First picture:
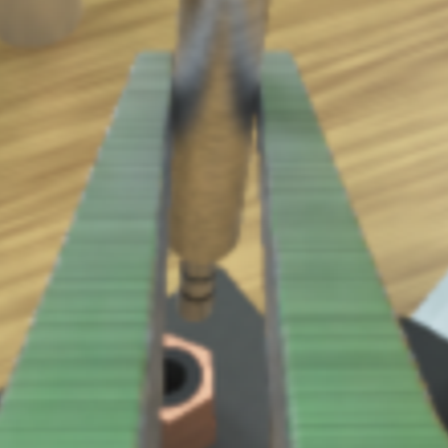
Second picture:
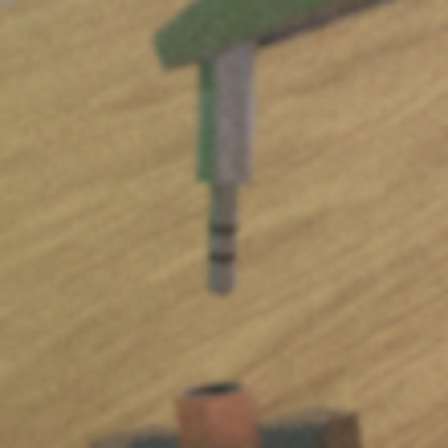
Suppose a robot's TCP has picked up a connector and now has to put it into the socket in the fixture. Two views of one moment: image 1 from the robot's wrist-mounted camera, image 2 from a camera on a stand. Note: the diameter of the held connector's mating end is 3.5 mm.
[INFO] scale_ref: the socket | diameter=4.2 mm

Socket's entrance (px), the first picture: x=167, y=376
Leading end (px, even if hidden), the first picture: x=194, y=308
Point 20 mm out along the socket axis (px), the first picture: x=154, y=257
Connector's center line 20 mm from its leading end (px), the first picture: x=205, y=194
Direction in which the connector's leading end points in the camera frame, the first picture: [-0.09, 0.64, 0.76]
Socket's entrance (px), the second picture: x=213, y=390
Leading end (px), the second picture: x=221, y=292
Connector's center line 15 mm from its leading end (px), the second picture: x=224, y=173
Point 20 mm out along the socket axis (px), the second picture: x=194, y=232
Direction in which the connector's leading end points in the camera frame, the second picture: [-0.06, 0.98, 0.18]
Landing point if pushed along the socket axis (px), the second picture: x=232, y=383
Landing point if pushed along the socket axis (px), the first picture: x=200, y=375

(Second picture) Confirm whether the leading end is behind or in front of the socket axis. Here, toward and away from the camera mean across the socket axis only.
Behind

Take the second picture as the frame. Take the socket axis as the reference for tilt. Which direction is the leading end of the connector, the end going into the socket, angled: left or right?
left

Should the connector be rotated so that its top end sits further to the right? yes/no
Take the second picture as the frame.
no

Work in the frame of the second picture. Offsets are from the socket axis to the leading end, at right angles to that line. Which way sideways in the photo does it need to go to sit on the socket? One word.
left

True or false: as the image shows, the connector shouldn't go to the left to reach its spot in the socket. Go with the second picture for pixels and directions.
False
